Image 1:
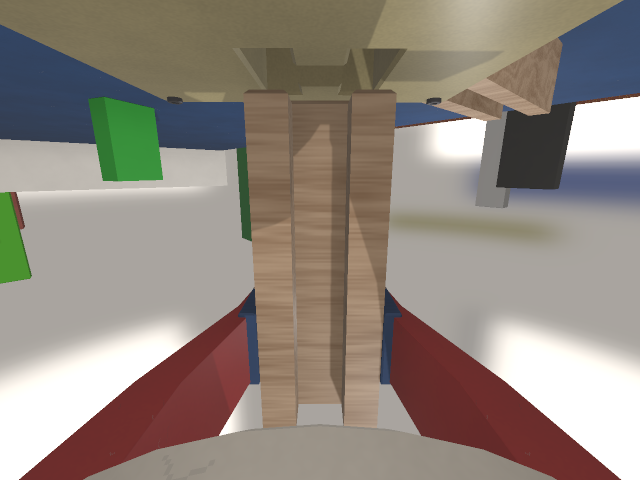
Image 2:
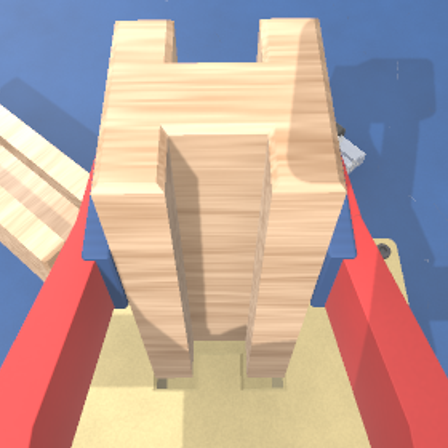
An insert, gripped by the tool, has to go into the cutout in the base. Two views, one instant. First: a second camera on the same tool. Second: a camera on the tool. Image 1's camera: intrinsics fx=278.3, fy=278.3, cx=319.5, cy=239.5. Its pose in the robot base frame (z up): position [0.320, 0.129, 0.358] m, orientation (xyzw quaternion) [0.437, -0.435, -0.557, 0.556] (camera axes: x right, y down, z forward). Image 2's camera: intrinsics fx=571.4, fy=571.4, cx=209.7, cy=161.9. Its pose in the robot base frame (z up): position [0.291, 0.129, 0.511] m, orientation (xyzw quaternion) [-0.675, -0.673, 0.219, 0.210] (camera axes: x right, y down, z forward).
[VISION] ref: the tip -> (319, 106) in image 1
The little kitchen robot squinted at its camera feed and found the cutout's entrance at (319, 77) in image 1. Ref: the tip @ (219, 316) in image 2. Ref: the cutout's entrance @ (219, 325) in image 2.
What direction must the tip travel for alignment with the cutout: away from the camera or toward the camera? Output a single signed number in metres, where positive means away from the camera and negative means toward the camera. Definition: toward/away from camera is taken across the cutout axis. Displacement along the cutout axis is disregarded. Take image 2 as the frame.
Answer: 0.000

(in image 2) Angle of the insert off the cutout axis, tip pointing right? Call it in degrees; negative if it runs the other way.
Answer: +0.2
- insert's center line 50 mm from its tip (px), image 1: (319, 261)
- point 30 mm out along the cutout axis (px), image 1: (319, 179)
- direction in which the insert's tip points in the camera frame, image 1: [0.00, -0.97, -0.23]
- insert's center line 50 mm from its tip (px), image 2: (218, 242)
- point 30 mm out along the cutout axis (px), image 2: (219, 288)
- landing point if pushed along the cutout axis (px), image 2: (219, 325)
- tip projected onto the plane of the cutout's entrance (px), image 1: (320, 77)

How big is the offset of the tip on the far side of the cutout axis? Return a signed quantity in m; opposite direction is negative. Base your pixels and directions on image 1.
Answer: 0.000

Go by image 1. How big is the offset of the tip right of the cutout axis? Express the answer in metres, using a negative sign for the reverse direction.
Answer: 0.000
